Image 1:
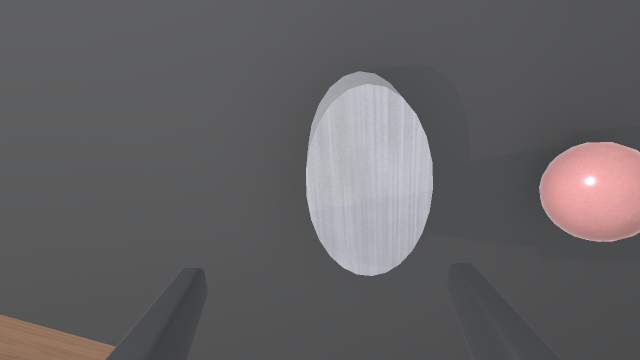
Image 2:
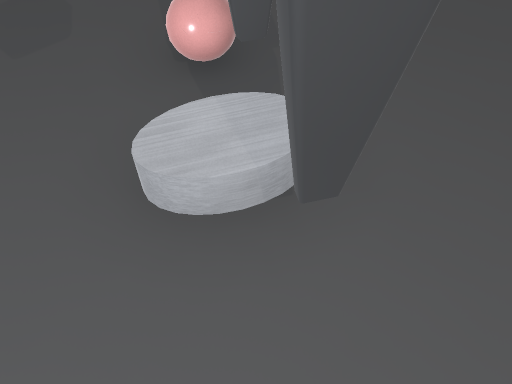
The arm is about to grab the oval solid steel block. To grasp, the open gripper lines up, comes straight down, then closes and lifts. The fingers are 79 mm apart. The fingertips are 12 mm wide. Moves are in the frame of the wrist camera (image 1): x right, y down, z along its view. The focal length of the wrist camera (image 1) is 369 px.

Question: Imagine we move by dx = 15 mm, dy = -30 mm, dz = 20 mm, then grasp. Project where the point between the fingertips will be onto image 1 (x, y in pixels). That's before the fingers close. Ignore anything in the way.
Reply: [365, 185]

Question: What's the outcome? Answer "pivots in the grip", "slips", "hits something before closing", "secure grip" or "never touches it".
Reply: secure grip
